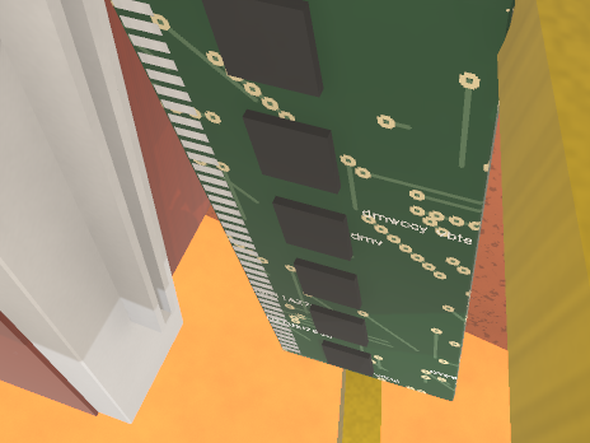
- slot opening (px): (134, 207)
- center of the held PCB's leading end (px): (224, 224)
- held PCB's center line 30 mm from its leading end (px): (445, 285)
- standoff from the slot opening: 10.8 mm
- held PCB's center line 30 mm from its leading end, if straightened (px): (436, 310)
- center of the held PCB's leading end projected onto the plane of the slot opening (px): (145, 191)
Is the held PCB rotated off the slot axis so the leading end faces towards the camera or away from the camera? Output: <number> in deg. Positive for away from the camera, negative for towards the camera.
+13
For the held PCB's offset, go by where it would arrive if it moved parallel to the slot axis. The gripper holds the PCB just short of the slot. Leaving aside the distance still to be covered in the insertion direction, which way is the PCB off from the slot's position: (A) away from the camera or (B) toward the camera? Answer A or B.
A
